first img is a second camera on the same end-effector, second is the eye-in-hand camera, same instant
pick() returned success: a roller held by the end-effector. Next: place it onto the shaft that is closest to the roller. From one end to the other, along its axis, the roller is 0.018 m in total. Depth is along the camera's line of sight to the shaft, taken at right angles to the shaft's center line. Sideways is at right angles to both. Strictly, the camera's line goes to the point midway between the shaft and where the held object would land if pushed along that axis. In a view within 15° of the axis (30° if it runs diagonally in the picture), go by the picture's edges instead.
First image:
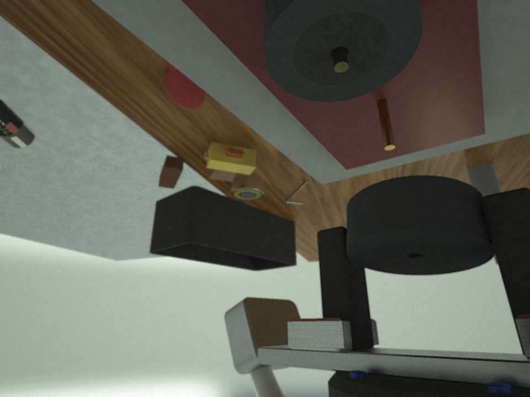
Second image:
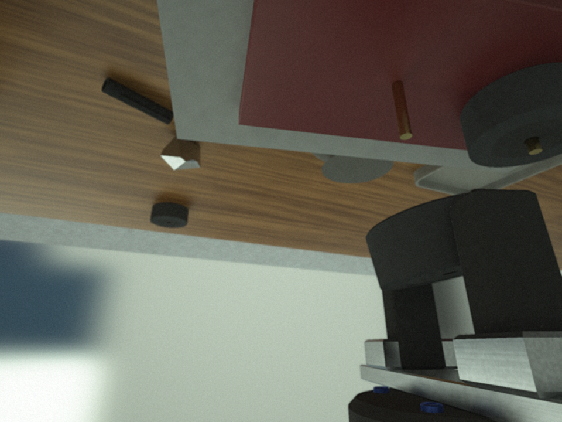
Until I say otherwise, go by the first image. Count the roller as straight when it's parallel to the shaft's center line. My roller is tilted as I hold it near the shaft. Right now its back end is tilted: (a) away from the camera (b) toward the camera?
b

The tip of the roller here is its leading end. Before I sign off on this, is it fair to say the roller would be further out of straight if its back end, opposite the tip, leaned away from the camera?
No

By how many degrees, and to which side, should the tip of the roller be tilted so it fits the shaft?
4° to the left

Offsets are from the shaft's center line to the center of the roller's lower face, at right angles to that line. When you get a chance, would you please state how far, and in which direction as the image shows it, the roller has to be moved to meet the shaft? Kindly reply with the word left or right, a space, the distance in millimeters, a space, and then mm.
left 3.4 mm

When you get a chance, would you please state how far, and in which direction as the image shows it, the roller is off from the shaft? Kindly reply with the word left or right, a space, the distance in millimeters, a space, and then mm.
right 3.4 mm

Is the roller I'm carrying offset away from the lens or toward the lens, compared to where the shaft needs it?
It's offset toward the lens.

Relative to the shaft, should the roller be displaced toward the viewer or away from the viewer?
Away from the viewer
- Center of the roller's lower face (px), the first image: (410, 207)
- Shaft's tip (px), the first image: (389, 147)
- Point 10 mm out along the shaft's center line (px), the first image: (393, 169)
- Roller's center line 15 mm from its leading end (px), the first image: (414, 246)
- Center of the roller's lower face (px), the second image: (429, 220)
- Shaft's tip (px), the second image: (406, 136)
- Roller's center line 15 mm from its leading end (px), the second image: (445, 263)
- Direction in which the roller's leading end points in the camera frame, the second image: [-0.18, -0.91, 0.38]
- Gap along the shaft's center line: 29.7 mm
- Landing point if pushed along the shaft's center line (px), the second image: (416, 145)
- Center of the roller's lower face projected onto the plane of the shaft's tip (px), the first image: (397, 137)

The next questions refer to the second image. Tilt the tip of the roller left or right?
Right
